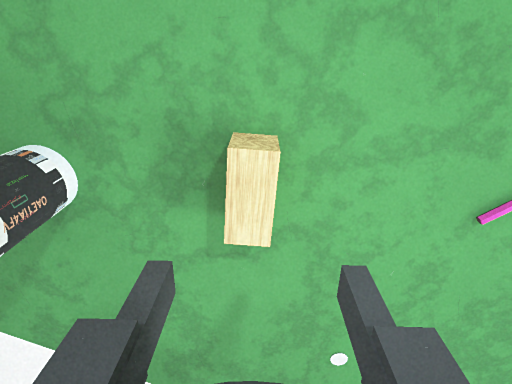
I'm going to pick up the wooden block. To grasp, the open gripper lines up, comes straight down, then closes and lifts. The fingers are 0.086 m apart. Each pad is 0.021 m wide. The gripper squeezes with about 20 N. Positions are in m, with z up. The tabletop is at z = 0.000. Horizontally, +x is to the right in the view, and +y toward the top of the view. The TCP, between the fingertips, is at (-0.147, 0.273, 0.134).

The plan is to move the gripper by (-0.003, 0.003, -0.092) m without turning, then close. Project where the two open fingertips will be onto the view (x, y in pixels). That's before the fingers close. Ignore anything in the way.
(199, 198) and (308, 200)

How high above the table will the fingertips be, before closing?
0.043 m

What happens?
It's held firmly, and lifts cleanly.

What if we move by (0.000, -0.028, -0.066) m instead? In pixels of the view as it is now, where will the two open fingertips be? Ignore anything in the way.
(200, 249) and (315, 252)

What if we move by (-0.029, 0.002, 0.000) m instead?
(118, 273) and (283, 277)
